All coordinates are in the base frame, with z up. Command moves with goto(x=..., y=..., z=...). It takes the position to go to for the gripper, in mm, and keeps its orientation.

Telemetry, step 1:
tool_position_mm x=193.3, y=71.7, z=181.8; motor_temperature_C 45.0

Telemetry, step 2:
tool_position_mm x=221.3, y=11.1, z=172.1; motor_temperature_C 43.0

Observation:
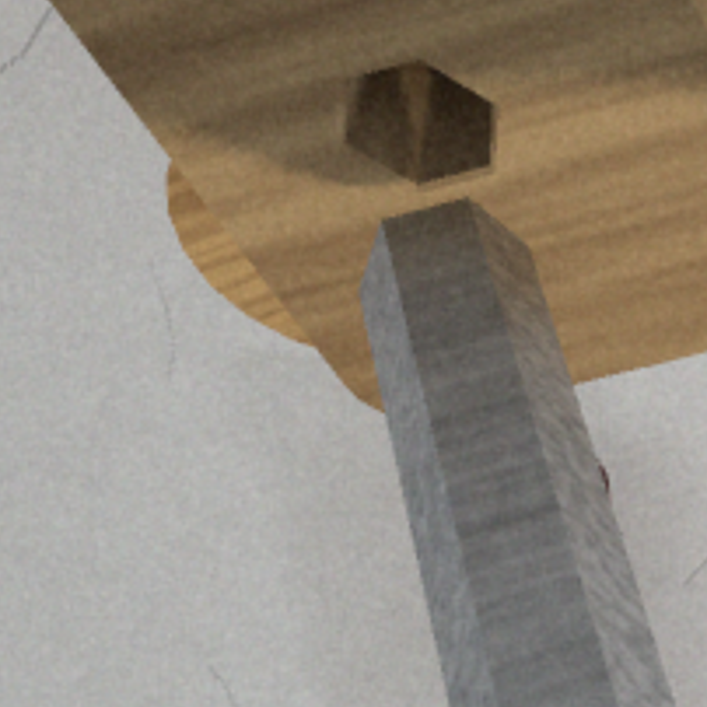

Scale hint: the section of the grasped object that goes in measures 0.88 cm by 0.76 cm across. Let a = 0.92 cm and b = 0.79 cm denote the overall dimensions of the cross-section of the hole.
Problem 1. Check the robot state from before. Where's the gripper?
x=221.3, y=11.1, z=172.1

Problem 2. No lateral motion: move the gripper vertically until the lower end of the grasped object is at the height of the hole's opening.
goto(x=221.3, y=11.1, z=160.5)

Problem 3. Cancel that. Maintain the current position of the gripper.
goto(x=221.3, y=11.1, z=172.1)
